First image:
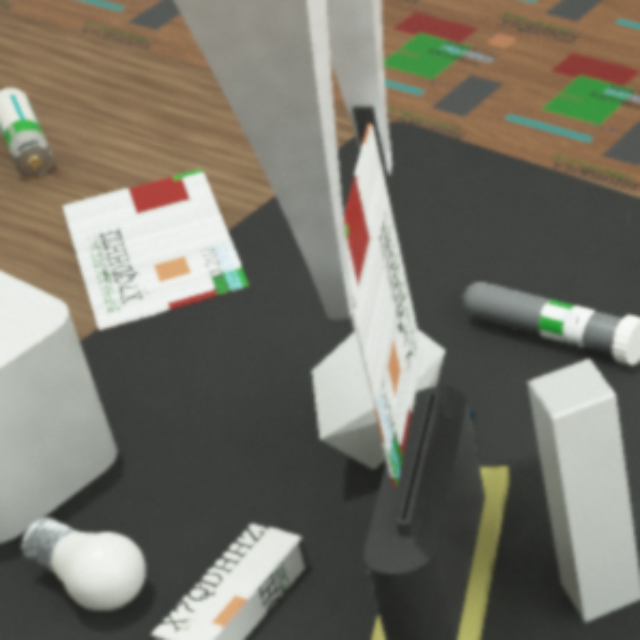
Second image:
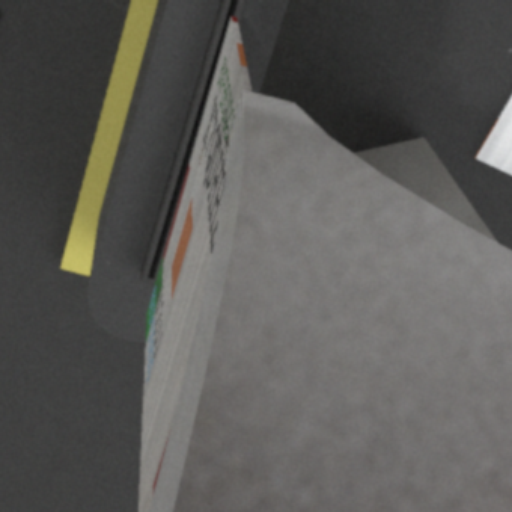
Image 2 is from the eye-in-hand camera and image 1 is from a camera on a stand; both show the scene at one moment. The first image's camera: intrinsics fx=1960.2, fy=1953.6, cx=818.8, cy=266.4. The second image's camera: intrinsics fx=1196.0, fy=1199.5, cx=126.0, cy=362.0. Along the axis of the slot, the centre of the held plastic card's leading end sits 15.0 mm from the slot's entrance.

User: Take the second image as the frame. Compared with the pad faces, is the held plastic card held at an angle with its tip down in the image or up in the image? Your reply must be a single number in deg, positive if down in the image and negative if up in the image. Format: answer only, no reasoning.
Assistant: -2
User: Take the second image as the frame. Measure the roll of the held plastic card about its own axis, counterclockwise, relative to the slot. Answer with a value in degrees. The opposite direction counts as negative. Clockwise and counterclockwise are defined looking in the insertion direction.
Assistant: 1
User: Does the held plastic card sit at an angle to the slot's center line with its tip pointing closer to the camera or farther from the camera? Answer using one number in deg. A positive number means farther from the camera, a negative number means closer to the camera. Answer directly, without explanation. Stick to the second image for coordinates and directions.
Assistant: -2
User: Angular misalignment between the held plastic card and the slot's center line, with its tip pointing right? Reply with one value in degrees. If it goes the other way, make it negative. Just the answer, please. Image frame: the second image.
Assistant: 0
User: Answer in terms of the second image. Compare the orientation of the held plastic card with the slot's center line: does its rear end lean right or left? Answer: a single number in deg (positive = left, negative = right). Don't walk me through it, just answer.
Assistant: 0
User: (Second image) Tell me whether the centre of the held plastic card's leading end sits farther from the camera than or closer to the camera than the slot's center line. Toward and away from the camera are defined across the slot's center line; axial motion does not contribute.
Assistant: farther
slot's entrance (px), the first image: (418, 454)
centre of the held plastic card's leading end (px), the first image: (408, 419)
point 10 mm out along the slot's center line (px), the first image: (413, 429)
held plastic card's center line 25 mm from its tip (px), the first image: (393, 355)
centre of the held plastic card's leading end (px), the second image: (189, 174)
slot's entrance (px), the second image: (191, 143)
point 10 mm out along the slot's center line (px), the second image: (192, 160)
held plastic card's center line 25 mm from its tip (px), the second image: (191, 231)
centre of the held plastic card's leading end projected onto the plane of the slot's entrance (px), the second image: (187, 148)
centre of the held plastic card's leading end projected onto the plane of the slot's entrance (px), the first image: (416, 457)
